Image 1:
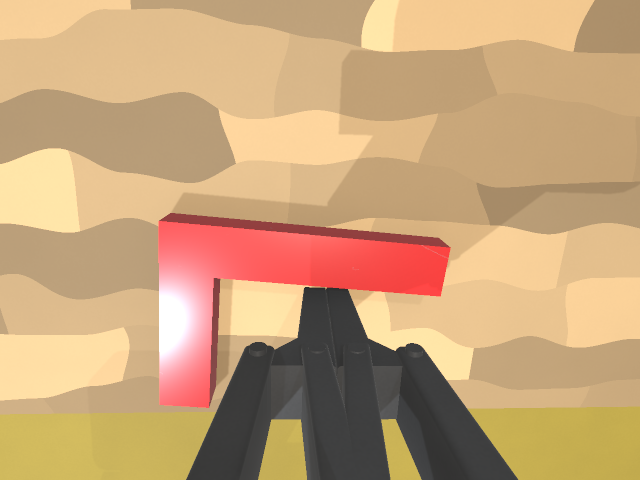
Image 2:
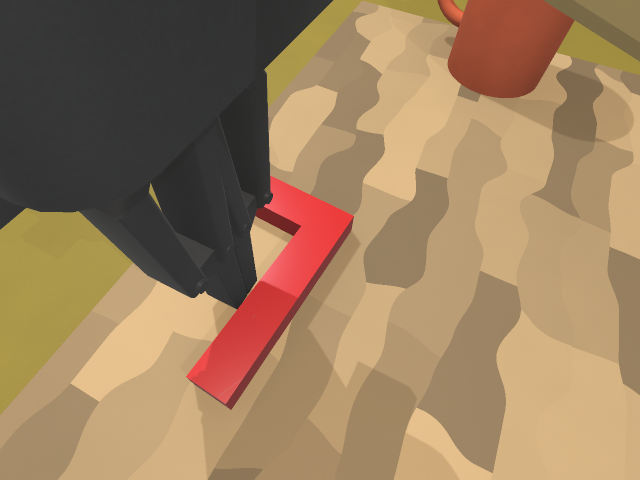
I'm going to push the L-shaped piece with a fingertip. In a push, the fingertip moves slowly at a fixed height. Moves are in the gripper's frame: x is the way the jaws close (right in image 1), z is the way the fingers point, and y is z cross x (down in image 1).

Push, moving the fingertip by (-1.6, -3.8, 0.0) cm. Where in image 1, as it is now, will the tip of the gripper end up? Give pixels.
(283, 207)

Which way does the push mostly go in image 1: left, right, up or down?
up

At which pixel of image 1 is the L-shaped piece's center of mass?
(263, 283)

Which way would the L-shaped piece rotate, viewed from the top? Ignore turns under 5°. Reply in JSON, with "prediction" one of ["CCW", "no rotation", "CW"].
{"prediction": "CCW"}
